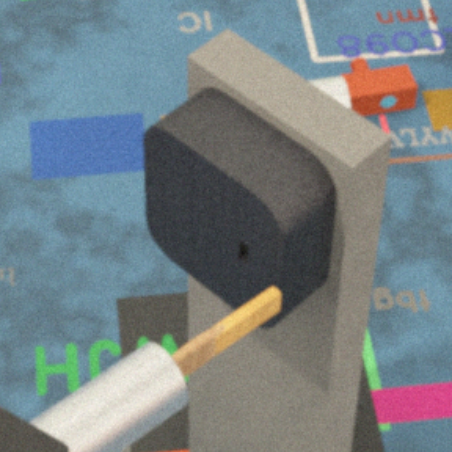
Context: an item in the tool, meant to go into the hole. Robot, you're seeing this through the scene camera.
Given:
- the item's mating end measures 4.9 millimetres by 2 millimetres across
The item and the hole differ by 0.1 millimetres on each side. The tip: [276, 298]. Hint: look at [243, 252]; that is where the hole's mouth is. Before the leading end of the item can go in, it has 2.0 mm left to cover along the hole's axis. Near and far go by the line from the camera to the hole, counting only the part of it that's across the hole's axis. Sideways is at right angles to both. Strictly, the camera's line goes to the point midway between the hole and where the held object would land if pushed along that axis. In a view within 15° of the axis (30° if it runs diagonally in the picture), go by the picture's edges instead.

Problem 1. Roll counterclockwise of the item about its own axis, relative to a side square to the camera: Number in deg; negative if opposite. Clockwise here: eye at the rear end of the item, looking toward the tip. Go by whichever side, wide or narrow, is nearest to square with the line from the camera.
29
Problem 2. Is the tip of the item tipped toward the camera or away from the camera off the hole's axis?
Toward
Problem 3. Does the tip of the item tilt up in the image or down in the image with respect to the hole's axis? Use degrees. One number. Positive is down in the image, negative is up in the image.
5
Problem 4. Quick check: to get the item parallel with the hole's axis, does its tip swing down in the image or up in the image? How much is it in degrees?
5 degrees up
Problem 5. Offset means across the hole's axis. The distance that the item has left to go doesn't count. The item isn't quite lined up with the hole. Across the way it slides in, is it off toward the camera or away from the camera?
toward
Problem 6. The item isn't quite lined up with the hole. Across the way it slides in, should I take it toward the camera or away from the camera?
away
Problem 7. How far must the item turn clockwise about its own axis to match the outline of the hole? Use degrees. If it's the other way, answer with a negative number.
0
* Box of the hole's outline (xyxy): [238, 239, 248, 265]
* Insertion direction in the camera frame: [0.69, -0.50, 0.52]
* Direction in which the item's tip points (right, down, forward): [0.76, -0.45, 0.47]
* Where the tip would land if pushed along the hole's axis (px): [284, 291]
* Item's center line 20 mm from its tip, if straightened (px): [195, 366]
